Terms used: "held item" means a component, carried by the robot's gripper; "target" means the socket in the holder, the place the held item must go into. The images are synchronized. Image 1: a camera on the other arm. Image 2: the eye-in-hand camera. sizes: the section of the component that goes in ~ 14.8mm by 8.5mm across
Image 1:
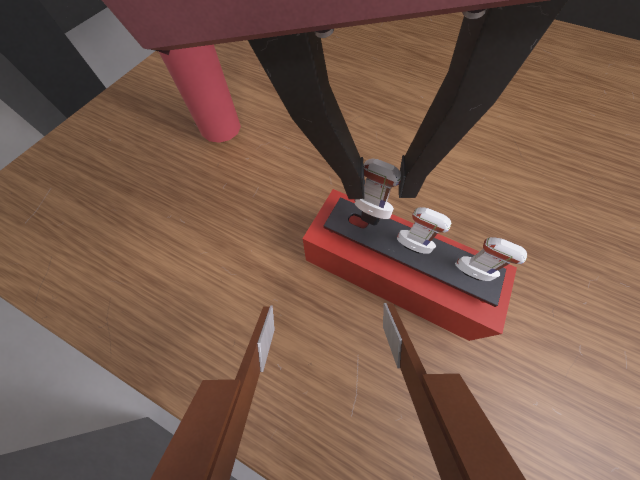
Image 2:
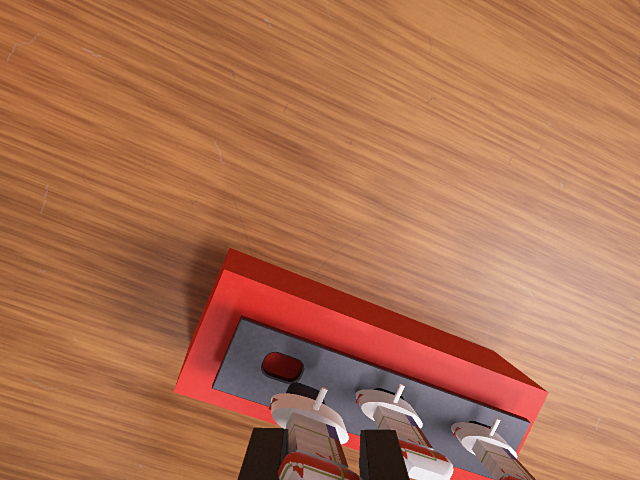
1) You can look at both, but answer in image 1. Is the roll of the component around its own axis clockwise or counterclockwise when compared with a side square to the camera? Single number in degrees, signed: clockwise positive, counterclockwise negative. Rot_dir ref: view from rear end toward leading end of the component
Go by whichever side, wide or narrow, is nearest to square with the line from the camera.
12.2
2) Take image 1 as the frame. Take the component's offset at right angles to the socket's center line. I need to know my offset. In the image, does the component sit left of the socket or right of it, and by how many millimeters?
Right of it, 8.6 mm
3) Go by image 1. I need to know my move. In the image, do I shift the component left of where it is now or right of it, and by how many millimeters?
Left of it, 8.6 mm
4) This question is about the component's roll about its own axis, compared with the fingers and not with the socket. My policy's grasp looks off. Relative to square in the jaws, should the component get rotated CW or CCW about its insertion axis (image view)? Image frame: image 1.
CCW
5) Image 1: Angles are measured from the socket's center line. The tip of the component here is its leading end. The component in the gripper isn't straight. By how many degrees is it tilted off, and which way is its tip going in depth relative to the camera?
2.2°, tip toward the camera
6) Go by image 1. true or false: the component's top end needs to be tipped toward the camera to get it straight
true
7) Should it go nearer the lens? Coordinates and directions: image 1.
No
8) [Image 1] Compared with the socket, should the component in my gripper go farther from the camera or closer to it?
It should go farther from the camera.
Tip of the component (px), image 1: [369, 219]
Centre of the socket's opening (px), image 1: [358, 220]
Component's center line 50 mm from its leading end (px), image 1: [380, 178]
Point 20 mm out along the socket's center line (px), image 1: [361, 208]
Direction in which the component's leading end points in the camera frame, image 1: [0.01, 0.48, 0.88]
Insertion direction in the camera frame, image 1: [-0.01, 0.44, 0.90]
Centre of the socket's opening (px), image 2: [282, 368]
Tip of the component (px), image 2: [304, 395]
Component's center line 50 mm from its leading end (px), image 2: [320, 471]
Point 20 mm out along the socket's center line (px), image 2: [286, 390]
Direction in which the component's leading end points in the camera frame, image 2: [-0.13, -0.12, 0.98]
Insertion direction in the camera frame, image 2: [-0.15, -0.16, 0.98]
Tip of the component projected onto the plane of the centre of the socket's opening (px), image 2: [300, 379]
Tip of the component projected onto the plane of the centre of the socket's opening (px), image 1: [367, 226]
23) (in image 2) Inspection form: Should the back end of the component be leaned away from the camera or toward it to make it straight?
The back end should be leaned 2.6° away from the camera.
